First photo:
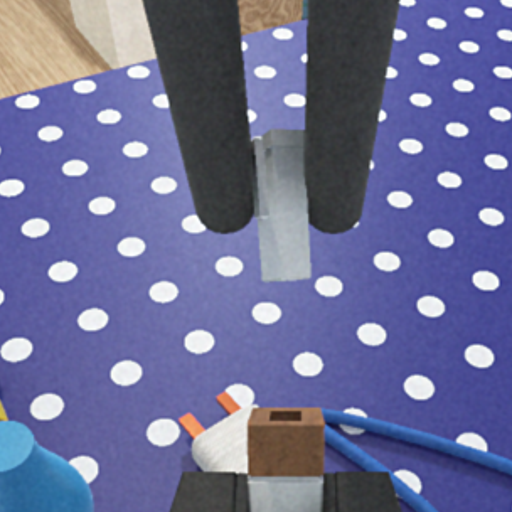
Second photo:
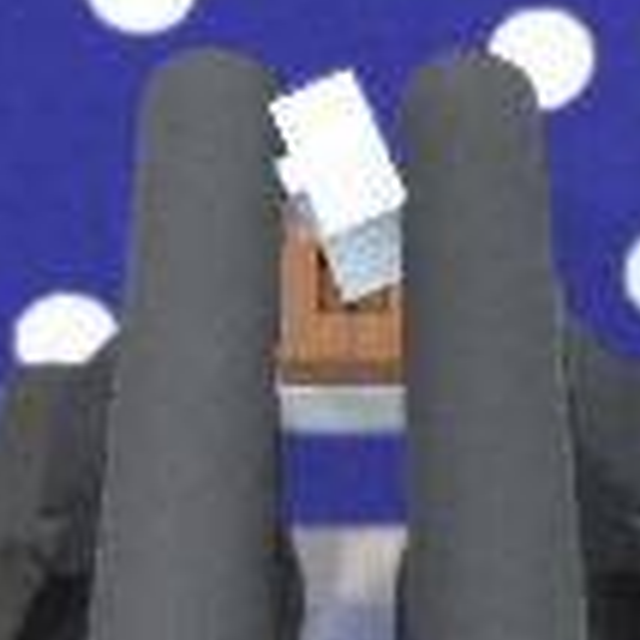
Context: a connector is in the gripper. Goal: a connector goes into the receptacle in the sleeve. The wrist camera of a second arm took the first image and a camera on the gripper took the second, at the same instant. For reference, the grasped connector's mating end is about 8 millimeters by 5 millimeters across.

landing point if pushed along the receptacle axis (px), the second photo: [354, 321]
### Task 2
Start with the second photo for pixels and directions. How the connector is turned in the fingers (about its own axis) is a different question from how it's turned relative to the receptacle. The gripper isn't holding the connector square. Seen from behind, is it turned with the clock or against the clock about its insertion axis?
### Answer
It's turned against the clock.
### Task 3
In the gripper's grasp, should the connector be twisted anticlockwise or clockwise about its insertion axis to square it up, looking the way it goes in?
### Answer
Clockwise
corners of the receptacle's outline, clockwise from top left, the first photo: [270, 410], [301, 410], [302, 420], [268, 420]
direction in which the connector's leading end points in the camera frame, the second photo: [0.01, 0.32, 0.95]
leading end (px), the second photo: [356, 240]
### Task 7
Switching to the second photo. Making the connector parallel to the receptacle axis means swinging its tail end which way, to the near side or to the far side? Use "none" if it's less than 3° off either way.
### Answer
none
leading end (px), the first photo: [286, 280]
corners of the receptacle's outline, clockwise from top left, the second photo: [317, 210], [387, 210], [388, 315], [316, 315]
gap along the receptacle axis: 22.6 mm
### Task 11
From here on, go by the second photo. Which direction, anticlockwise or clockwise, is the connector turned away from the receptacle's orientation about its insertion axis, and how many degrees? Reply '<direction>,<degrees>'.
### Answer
anticlockwise,23
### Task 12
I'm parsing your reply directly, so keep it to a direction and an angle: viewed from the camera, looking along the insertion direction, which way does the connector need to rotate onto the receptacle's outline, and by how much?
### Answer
clockwise 23°
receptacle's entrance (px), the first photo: [286, 415]
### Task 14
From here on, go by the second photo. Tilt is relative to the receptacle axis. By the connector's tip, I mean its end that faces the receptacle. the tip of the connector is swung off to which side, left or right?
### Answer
right
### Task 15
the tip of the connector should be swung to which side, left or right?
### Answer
left
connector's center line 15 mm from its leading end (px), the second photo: [343, 174]
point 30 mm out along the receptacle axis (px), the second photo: [355, 139]
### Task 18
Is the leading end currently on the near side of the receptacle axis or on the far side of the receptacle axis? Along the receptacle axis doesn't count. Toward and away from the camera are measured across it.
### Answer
near side
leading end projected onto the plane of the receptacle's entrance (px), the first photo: [286, 421]
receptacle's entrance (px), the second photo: [352, 262]
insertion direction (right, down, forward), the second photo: [-0.06, 0.33, 0.94]
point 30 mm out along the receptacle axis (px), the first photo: [285, 232]
